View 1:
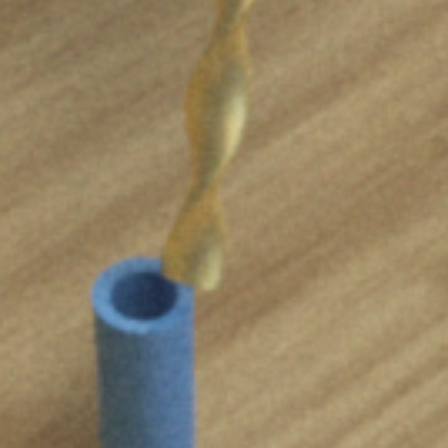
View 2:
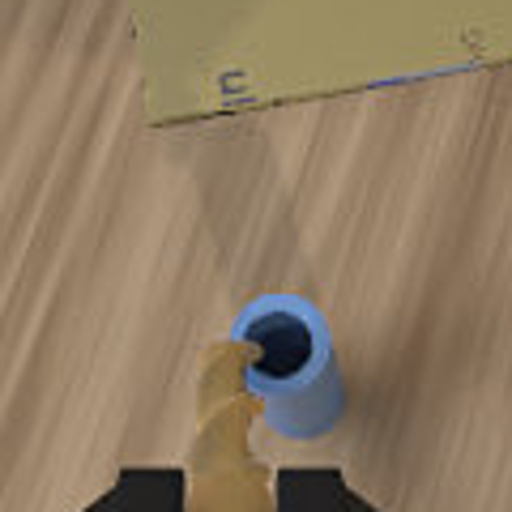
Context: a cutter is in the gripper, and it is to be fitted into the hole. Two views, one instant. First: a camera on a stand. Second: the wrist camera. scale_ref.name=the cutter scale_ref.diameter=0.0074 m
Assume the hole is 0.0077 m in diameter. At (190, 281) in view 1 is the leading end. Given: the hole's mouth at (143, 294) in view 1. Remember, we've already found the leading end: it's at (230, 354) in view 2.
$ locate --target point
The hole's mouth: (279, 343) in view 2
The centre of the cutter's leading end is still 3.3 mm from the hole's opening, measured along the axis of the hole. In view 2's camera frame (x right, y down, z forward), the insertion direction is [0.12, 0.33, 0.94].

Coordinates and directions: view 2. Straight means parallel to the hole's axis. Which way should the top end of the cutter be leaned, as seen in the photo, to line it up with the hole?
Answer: Left
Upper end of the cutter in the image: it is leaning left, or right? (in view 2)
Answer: right
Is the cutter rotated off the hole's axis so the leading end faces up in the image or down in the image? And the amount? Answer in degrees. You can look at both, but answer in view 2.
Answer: 29 degrees up
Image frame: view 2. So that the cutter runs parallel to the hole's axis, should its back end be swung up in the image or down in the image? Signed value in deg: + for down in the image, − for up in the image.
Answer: -29
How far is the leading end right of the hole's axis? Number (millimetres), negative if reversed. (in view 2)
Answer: -5.2
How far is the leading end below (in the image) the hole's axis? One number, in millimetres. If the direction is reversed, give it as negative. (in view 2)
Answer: 1.8
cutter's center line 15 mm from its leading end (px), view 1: (209, 155)
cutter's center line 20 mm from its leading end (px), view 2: (230, 413)
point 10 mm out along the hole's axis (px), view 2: (270, 324)
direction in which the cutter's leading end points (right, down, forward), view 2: [0.00, -0.17, 0.99]
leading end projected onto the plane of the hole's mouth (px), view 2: (233, 360)
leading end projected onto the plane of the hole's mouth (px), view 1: (190, 300)
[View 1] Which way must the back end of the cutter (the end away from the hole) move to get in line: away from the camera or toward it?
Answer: Toward it
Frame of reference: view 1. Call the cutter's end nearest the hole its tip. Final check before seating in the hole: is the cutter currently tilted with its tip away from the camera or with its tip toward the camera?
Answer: It is tilted with its tip 28° toward the camera.
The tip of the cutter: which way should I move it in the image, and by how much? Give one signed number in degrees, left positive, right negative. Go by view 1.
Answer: -9°
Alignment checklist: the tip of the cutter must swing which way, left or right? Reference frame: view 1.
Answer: right
